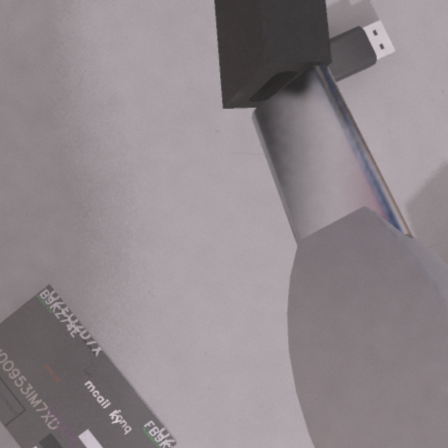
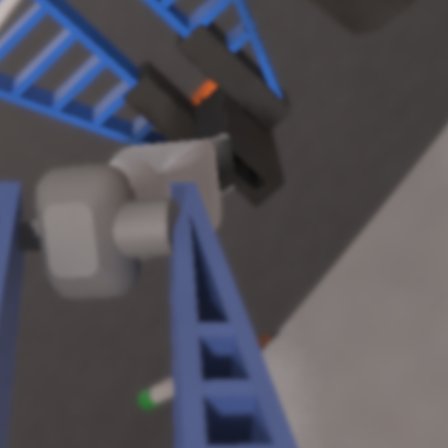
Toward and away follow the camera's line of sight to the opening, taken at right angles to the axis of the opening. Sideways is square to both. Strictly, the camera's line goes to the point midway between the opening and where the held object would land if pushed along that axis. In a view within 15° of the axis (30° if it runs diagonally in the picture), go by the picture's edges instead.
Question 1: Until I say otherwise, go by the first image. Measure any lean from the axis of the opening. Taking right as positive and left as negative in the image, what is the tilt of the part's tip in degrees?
-12°
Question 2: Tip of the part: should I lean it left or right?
Right.
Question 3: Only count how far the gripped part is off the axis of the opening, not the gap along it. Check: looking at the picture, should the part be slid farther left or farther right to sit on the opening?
Farther left
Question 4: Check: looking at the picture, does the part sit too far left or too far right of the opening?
Too far right
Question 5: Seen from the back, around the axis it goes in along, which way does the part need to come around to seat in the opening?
Counterclockwise
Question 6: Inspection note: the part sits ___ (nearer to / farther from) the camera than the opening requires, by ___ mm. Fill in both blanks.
Nearer to, 3.8 mm
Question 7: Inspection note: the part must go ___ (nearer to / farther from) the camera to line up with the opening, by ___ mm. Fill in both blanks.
Farther from, 3.8 mm
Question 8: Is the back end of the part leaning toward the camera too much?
Yes
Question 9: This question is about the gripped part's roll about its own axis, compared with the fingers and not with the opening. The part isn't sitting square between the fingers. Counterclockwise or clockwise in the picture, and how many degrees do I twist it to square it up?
Clockwise, 7°
